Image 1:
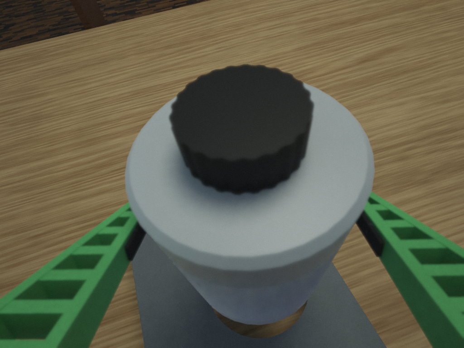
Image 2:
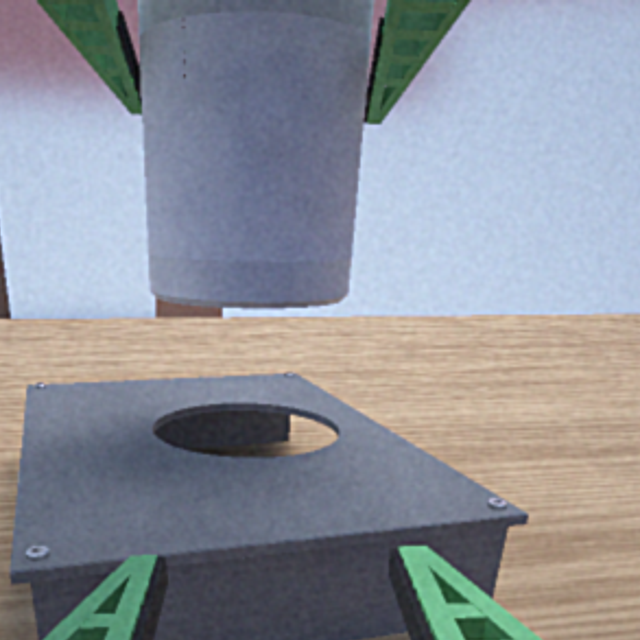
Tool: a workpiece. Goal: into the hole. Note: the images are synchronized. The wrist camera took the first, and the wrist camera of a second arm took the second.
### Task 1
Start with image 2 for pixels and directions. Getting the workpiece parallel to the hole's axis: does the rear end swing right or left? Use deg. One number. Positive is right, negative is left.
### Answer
0
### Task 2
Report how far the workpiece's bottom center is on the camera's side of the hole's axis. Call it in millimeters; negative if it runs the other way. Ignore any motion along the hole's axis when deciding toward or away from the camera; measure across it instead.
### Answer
-0.3
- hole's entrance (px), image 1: [256, 278]
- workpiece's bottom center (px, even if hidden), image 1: [254, 253]
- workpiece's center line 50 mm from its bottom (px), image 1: [249, 204]
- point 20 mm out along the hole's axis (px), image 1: [255, 268]
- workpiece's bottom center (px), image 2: [248, 297]
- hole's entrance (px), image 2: [245, 426]
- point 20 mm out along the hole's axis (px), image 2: [247, 368]
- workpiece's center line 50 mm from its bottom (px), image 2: [253, 111]
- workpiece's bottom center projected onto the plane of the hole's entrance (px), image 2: [245, 426]
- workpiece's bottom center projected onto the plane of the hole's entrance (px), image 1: [256, 277]
